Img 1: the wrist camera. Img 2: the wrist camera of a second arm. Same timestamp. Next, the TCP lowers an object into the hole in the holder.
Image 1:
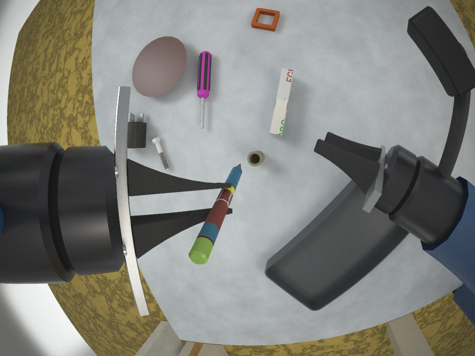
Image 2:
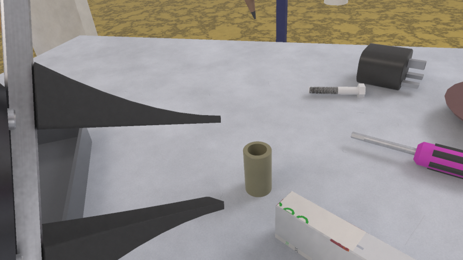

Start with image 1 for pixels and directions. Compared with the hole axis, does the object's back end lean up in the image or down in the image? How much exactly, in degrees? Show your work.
Leading end at (240, 164)
50 mm back along its center line: (226, 194)
If it were straight, that would be at (222, 171)
The difference has a component of 23.3 px down in the image
At about 1.67 px/mm, that's 23.3 / 1.67 = 14.0 mm
Its back end leans asin(14.0 / 50) = 16° that way, so its leading end points up in the image
=> down, 16°
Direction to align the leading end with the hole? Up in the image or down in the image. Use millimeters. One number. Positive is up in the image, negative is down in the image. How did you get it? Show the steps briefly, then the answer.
Leading end at (240, 164), hole at (254, 158)
Gap along the axis ≈ 82.8 mm
Pushed straight in, it lands at (254, 158)
Its miss has a component of 0.8 px up in the image
Scale that way ≈ 0.82 px/mm
Offset = 0.8 / 0.82 = 1.0 mm
=> -1.0
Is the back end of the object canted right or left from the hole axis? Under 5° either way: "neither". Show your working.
Leading end at (240, 164)
50 mm back along its center line: (226, 194)
If it were straight, that would be at (222, 171)
The difference has a component of 2.9 px right
At about 1.63 px/mm, that's 2.9 / 1.63 = 1.8 mm
Its back end leans asin(1.8 / 50) = 2° that way, so its leading end points left
=> neither
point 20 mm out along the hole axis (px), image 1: (252, 159)
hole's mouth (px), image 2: (257, 149)
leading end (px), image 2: (255, 19)
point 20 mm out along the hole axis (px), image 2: (256, 123)
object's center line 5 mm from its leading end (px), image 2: (252, 8)
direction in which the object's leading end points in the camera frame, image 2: [0.32, 0.85, 0.43]
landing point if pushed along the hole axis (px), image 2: (258, 149)
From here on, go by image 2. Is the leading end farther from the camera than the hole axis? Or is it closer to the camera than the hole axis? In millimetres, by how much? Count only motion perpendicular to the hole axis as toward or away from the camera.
closer, 0.1 mm
